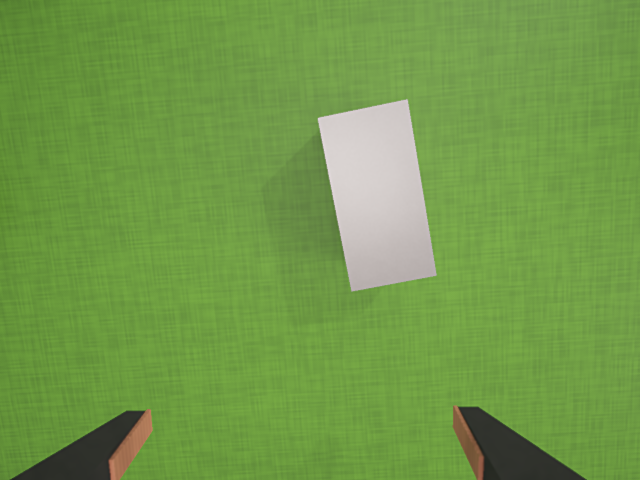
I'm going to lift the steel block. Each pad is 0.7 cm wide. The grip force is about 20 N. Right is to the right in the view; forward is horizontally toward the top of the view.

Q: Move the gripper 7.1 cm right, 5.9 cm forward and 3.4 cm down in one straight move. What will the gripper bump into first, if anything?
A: The steel block
